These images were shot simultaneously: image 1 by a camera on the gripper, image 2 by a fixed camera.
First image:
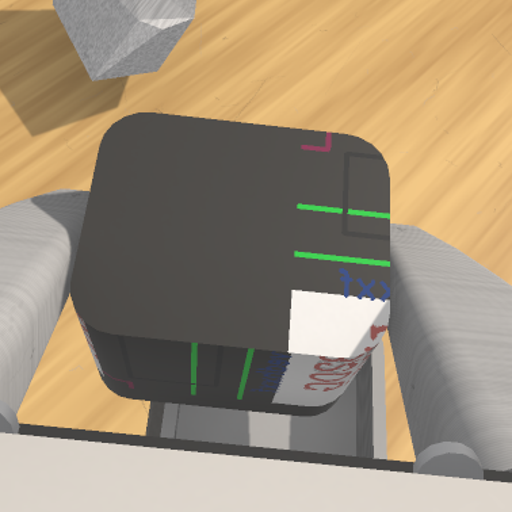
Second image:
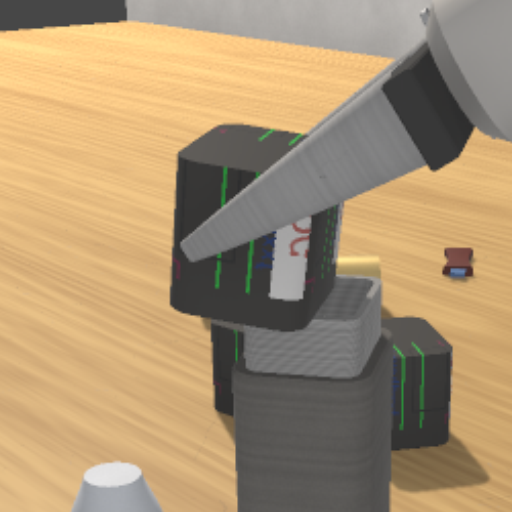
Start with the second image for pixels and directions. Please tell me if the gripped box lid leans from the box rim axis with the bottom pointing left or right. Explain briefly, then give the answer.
Bottom at [255, 294]
30 mm back along its center line: [266, 169]
If it were straight, that would be at [251, 167]
The difference has a component of 14.8 px right
At about 4.42 px/mm, that's 14.8 / 4.42 = 3.3 mm
Its rear end leans asin(3.3 / 30) = 6° that way, so its bottom points left
Final answer: left
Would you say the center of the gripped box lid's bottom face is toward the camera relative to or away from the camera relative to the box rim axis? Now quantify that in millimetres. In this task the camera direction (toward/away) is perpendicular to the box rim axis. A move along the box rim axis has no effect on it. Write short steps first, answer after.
The second image: bottom at [255, 294], box rim at [315, 294]
The first image: bottom at [227, 311], box rim at [277, 392]
Let g be the gap along the axis, d the offset away from the second image's camera, and s the offset to the right in the second image
s ≈ -14.4 mm
In the second image it looks 0.2 mm out along the axis: 0.95 g + 0.3 d + 0.01 s = 0.2
In the first image it looks -12.5 mm across the axis (right is positive): 0.87 d + 0.49 s = -12.5
Solving: g = 2.3 mm, d = -6.3 mm
Final answer: toward, 6.3 mm
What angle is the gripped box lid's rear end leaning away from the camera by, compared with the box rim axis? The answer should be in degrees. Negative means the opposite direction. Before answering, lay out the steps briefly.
If it were straight, the gripped box lid would be seen about 73° from end-on
It's seen about 70° from end-on
Its rear end leans 73 - 70 = 3° toward the camera, so its bottom points away from the camera
Final answer: -3
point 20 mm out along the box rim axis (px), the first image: [294, 343]
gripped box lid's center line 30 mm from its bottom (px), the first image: [236, 240]
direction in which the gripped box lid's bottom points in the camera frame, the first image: [-0.08, 0.48, 0.87]
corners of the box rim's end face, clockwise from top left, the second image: [277, 270], [384, 277], [358, 322], [239, 314]
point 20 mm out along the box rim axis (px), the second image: [314, 213]
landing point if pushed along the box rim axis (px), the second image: [255, 303]
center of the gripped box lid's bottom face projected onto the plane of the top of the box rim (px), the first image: [226, 317]
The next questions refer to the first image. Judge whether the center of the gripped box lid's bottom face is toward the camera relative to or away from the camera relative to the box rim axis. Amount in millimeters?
away, 10.9 mm
